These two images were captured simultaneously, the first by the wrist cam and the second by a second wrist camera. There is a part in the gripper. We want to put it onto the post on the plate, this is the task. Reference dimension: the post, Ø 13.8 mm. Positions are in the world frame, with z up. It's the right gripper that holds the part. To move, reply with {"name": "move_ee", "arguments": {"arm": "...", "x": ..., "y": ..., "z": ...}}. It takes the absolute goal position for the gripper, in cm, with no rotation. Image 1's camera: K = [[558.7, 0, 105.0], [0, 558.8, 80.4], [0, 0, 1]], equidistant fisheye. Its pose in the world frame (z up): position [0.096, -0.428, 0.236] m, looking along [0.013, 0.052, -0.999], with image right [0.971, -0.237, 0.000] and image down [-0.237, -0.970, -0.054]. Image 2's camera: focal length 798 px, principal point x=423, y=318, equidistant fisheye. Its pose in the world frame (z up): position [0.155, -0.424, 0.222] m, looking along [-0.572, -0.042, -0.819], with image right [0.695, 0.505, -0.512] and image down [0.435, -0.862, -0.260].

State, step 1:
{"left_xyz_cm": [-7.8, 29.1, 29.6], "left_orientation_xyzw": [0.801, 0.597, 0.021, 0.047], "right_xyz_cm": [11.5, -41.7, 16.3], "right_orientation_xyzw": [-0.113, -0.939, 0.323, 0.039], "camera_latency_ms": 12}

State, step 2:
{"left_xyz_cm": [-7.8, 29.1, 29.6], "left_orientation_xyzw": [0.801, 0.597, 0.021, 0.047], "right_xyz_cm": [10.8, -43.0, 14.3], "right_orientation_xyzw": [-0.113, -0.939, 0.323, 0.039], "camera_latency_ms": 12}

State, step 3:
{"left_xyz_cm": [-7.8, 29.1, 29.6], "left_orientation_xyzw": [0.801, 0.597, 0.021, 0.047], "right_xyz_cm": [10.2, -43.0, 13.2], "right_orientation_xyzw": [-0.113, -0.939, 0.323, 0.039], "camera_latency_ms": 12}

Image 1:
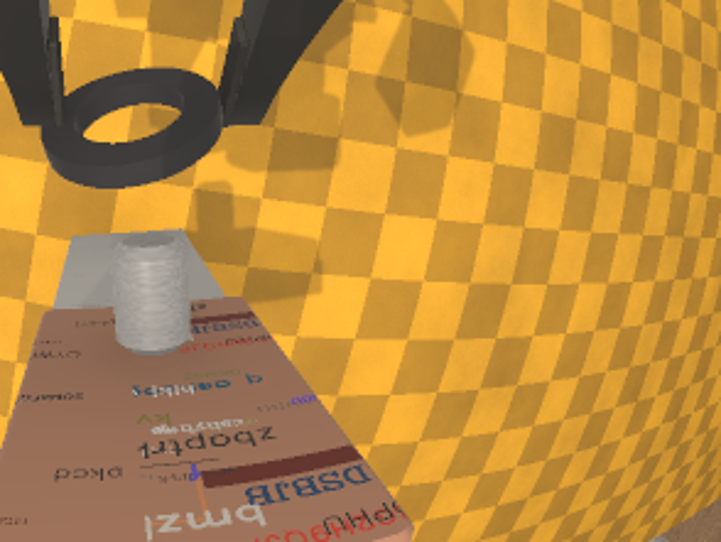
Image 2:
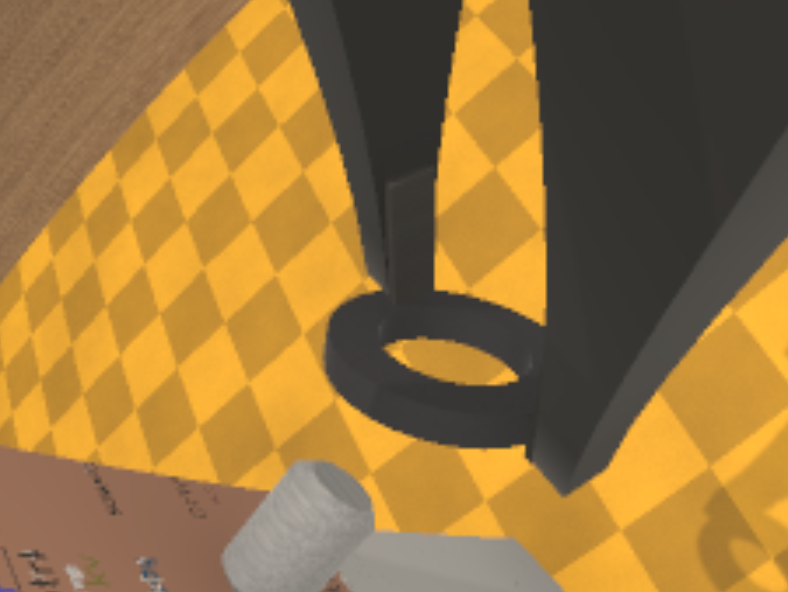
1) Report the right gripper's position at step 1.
[11.5, -41.7, 16.3]

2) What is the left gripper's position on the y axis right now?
29.1 cm
